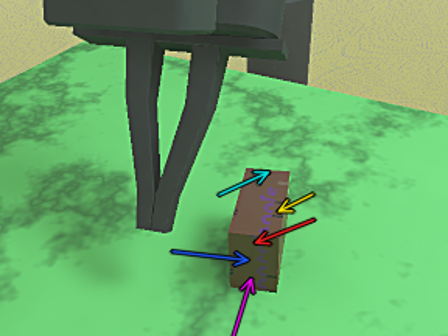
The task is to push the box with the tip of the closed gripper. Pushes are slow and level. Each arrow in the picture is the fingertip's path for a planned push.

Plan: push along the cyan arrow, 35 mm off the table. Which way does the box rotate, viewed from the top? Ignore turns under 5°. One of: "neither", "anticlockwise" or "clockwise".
clockwise
